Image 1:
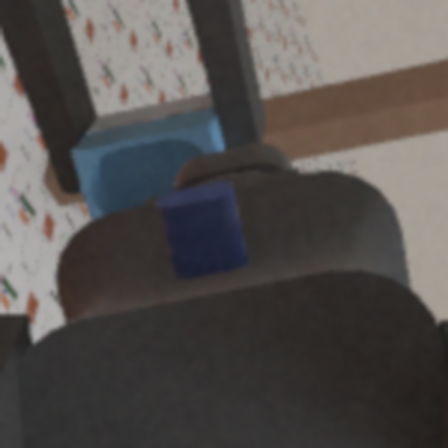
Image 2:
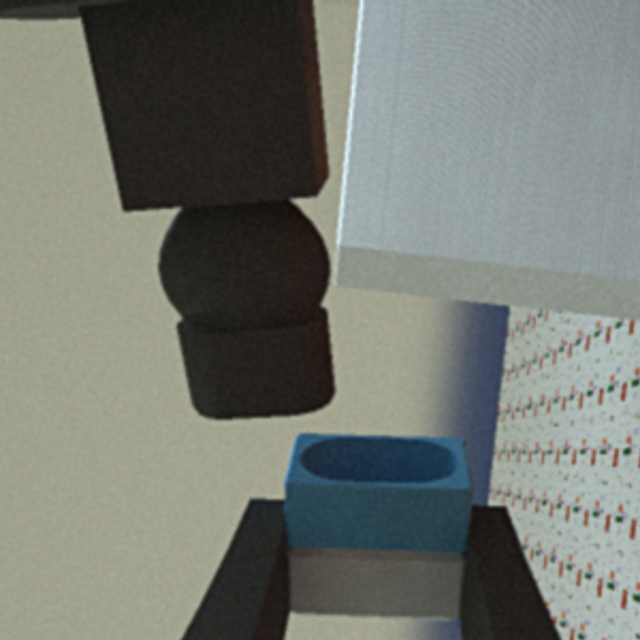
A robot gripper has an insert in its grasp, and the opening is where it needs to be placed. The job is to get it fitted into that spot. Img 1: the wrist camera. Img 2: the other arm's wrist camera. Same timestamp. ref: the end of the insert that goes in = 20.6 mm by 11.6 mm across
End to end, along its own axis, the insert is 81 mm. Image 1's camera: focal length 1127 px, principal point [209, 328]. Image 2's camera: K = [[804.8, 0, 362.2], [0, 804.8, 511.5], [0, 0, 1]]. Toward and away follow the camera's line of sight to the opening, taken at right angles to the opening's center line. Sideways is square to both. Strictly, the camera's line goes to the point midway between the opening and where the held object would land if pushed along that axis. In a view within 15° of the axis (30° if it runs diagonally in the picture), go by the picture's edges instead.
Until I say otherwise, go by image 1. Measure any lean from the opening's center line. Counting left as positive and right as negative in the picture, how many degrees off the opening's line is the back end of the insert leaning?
-5°
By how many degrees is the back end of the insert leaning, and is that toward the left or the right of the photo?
5°, toward the right.
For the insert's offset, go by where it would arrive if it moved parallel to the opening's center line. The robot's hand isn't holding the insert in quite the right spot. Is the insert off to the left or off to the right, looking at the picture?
It's off to the right.
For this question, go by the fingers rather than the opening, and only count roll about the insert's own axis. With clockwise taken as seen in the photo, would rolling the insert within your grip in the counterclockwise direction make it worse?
Yes
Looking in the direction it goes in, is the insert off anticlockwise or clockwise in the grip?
anticlockwise
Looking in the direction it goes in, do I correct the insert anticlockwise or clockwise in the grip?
clockwise
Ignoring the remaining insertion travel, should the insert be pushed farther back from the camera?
Yes.
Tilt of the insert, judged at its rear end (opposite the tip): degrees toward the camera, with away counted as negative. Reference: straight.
3°
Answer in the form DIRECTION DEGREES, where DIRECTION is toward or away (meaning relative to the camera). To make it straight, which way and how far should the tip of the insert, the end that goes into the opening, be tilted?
toward 3
